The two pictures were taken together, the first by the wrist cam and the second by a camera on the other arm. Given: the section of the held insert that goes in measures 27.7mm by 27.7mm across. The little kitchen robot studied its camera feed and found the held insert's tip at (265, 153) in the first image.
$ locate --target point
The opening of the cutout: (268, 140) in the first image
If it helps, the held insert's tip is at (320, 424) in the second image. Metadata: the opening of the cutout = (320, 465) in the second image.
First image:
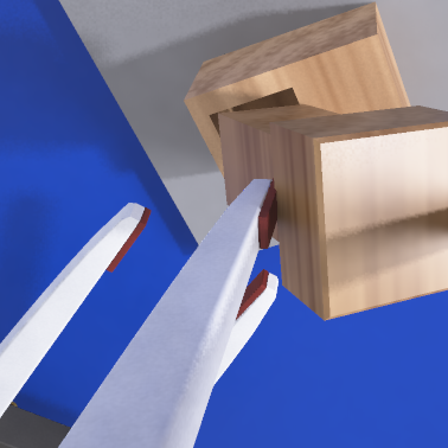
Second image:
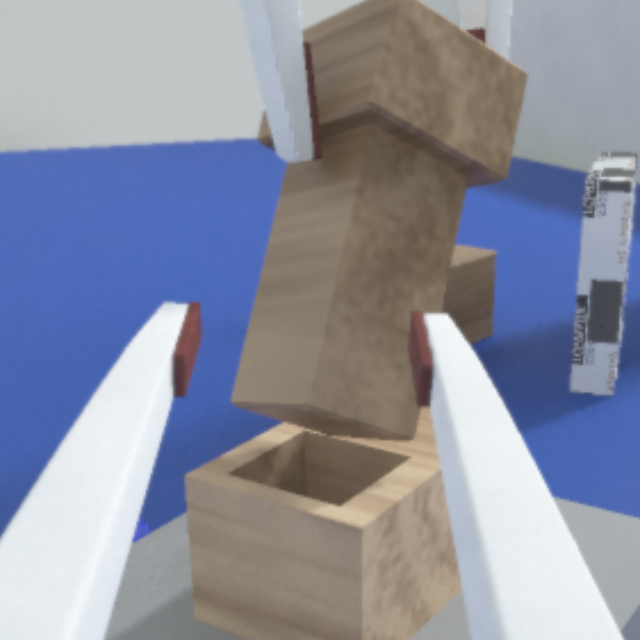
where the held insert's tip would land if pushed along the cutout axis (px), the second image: (320, 465)
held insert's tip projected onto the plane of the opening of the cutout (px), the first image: (268, 140)
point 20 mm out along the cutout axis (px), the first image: (261, 169)
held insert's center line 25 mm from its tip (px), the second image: (345, 308)
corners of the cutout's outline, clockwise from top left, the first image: (208, 115), (292, 87), (325, 164), (246, 189)
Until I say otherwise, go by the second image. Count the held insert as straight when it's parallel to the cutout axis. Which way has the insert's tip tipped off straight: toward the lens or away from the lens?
Toward the lens, by 29°.
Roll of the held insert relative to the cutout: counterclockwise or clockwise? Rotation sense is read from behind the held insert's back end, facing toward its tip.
clockwise
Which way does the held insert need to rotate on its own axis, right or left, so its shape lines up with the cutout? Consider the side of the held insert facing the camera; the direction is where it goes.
right
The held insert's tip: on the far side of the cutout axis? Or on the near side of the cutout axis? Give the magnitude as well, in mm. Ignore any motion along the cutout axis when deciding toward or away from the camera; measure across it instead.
0.0 mm
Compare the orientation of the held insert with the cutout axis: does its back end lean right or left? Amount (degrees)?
13° right
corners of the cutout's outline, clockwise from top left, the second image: (226, 474), (304, 430), (412, 456), (340, 506)
